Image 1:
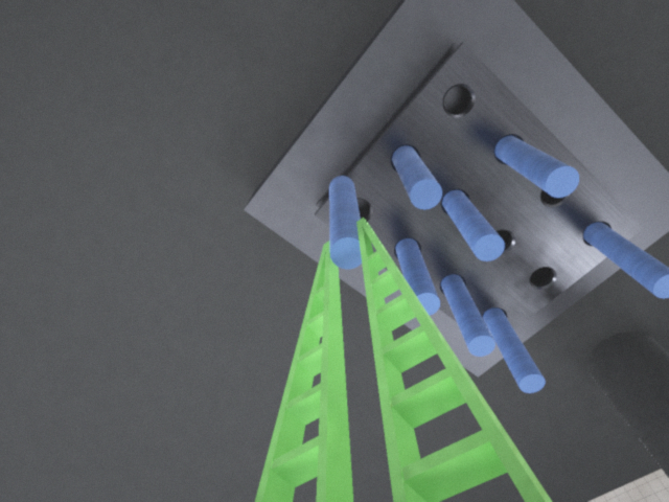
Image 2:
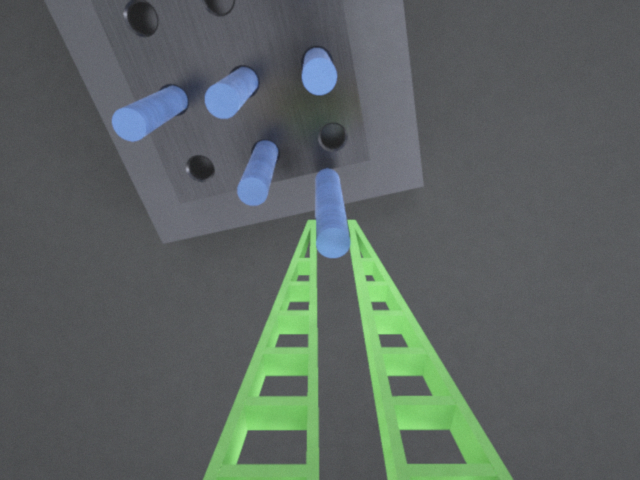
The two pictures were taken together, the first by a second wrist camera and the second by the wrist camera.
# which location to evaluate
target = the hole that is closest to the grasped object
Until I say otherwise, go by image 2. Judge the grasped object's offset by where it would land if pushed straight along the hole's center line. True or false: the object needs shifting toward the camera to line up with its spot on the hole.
True
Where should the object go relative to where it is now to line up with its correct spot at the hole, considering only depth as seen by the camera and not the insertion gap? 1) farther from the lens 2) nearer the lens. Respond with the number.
2
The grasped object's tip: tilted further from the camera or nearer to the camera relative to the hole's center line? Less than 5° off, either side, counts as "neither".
neither
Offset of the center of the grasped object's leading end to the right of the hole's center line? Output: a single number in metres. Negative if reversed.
-0.0059
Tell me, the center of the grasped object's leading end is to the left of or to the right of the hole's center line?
Left
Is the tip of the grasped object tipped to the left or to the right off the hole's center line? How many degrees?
0°
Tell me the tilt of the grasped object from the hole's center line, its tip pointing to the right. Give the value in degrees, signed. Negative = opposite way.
0
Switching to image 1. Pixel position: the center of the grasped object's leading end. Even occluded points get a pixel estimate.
(341,187)
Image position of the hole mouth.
(358,211)
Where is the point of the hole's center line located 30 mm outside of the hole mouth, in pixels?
(361,236)
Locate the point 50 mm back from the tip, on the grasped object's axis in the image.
(346,234)
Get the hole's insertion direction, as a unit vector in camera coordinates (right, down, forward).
[0.01, -0.44, 0.90]
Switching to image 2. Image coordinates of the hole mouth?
(333,137)
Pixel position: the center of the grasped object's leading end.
(327,180)
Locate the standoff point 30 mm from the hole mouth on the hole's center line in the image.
(336,155)
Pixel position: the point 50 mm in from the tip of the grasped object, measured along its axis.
(331,224)
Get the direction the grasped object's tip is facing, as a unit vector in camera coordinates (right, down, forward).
[-0.01, -0.45, 0.89]
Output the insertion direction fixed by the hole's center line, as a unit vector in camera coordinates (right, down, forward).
[-0.02, -0.47, 0.88]
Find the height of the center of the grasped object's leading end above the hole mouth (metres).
0.0113 m
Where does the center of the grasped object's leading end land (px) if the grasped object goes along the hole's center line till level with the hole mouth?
(326,172)
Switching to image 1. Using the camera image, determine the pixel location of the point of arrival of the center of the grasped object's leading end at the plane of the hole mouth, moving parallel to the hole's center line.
(341,180)
